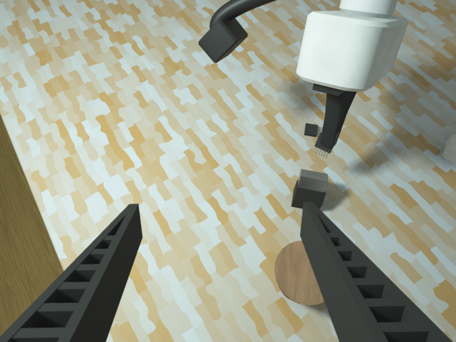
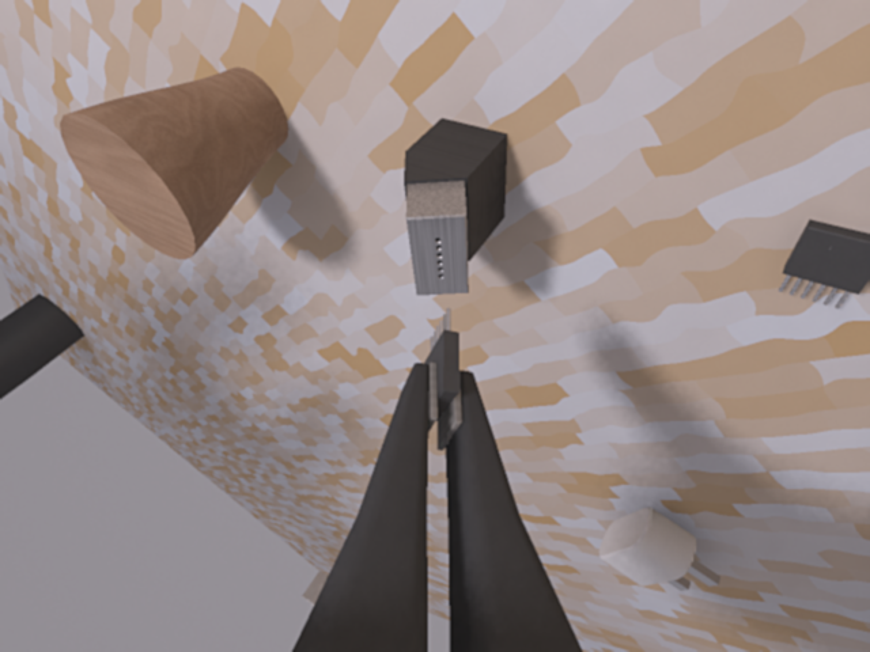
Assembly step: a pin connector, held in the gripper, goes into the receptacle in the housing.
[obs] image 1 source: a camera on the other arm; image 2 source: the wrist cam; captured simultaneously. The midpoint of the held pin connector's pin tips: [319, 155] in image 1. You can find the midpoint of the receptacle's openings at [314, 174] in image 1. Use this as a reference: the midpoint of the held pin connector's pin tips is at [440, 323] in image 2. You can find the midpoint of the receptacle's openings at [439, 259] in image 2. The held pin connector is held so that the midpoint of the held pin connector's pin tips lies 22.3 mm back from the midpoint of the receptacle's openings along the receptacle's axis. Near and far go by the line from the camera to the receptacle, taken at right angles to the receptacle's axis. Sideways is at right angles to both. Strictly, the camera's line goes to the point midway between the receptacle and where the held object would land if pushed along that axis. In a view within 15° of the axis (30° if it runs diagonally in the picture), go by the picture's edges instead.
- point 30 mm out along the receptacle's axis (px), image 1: [321, 148]
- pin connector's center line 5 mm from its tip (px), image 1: [321, 150]
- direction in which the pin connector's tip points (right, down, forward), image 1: [-0.23, 0.81, 0.54]
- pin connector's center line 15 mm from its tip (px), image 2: [439, 381]
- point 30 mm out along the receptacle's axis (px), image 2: [441, 349]
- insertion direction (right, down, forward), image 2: [-0.01, -0.76, 0.65]
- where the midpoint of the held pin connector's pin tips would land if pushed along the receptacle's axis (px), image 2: [439, 259]
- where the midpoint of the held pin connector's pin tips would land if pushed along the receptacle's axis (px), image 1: [314, 174]
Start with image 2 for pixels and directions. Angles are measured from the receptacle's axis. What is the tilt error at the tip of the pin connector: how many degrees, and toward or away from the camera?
8.0° toward the camera
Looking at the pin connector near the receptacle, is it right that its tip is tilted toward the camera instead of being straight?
Yes
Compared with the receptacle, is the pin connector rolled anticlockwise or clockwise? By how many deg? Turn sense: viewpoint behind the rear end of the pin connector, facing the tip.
21.0 degrees clockwise
